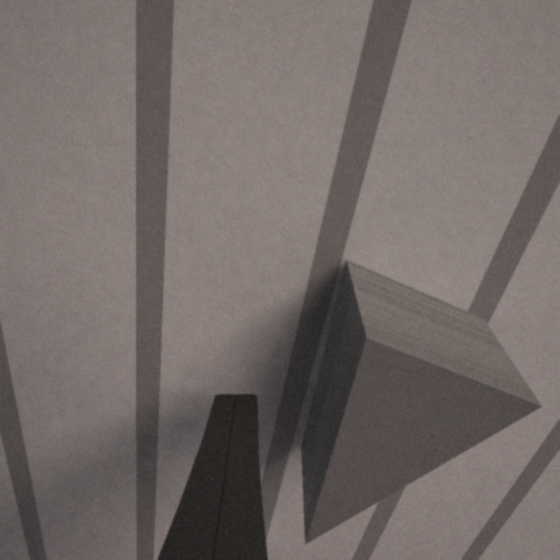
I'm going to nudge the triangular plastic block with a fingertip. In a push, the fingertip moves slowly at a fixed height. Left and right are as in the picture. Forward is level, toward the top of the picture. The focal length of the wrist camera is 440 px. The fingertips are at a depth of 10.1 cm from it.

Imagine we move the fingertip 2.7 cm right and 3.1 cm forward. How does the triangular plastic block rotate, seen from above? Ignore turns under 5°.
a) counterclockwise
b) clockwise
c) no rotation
b
